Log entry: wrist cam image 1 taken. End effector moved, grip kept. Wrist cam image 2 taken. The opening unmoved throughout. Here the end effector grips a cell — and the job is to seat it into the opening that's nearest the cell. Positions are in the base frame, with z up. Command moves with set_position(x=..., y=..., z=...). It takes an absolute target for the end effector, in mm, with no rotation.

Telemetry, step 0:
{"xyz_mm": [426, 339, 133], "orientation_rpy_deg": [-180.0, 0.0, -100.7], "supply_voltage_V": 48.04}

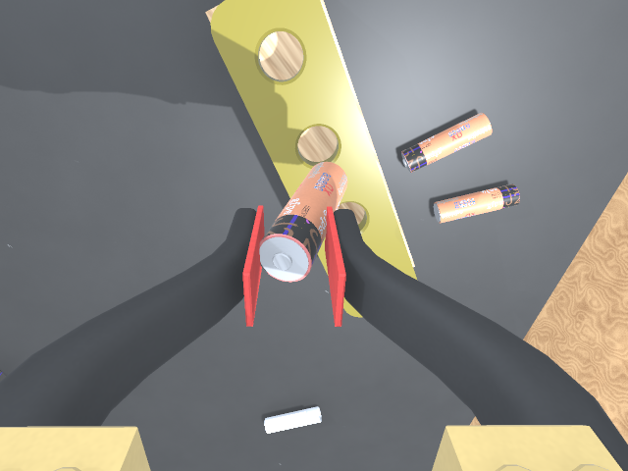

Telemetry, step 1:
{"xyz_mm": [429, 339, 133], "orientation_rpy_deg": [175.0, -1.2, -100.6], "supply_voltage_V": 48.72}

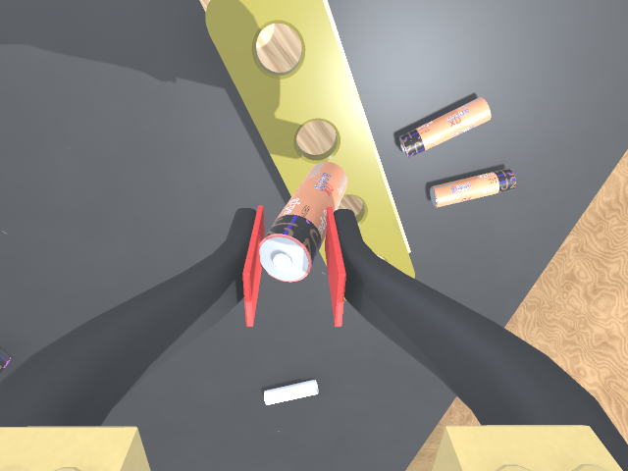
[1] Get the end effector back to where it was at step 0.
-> set_position(x=426, y=339, z=133)
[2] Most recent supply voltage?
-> 48.72 V
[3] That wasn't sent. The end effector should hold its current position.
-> set_position(x=429, y=339, z=133)
